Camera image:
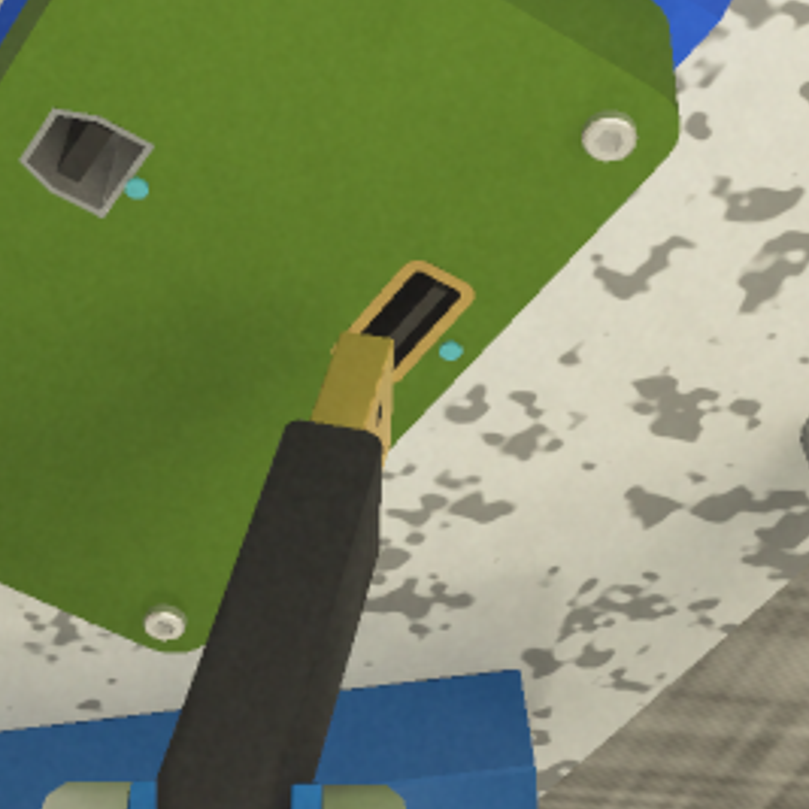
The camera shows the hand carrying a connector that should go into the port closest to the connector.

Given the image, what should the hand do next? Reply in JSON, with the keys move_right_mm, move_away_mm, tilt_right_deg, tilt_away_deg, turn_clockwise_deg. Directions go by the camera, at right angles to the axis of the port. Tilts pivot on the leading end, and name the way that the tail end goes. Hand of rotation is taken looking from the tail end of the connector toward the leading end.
{"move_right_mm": 2.6, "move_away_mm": 4.6, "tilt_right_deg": 9, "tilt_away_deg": 2, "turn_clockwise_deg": 32}
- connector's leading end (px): (366, 388)
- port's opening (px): (401, 324)
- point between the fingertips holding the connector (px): (228, 805)
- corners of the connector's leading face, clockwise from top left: (340, 328), (394, 337), (391, 445), (339, 436)
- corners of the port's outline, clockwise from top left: (416, 268), (463, 293), (387, 376), (342, 353)
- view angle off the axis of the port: 41.8 degrees
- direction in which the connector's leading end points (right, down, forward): [0.22, -0.60, 0.77]
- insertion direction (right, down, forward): [0.07, -0.65, 0.76]
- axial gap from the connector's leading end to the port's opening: 13.5 mm
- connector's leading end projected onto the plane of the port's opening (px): (375, 283)
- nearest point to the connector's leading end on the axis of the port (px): (394, 429)
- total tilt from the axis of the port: 9.0 degrees
